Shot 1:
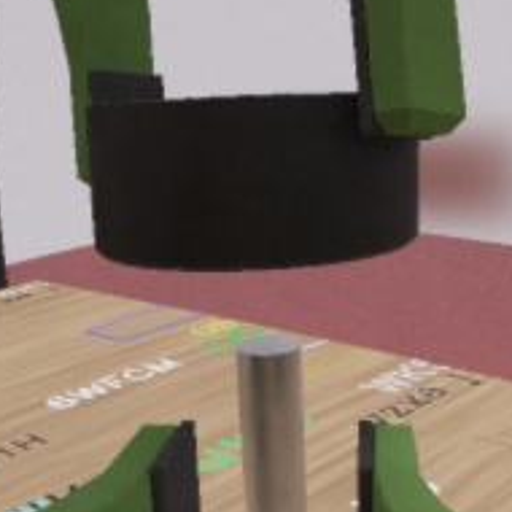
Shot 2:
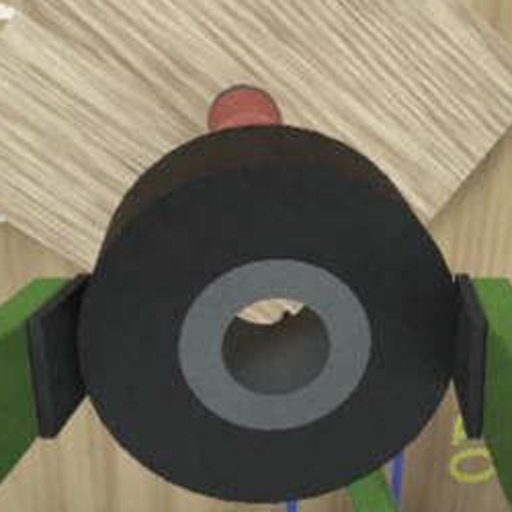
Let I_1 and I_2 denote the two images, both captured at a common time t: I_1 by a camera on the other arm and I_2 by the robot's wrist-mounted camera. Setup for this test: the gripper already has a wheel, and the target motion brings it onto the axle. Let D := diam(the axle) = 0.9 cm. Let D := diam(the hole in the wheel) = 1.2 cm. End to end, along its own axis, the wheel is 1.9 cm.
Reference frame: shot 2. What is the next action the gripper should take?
It's lined up and straight, so push it straight on.
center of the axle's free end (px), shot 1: (268, 344)
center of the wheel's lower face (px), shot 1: (256, 238)
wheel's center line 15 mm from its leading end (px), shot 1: (253, 123)
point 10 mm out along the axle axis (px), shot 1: (265, 272)
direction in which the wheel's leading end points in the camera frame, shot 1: [0.00, 0.92, 0.40]
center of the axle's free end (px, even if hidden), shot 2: (264, 237)
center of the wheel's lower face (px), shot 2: (266, 282)
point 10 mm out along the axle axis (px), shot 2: (268, 262)
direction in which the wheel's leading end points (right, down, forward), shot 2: [-0.16, -0.40, 0.90]
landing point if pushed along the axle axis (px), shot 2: (260, 243)
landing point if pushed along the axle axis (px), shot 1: (261, 345)
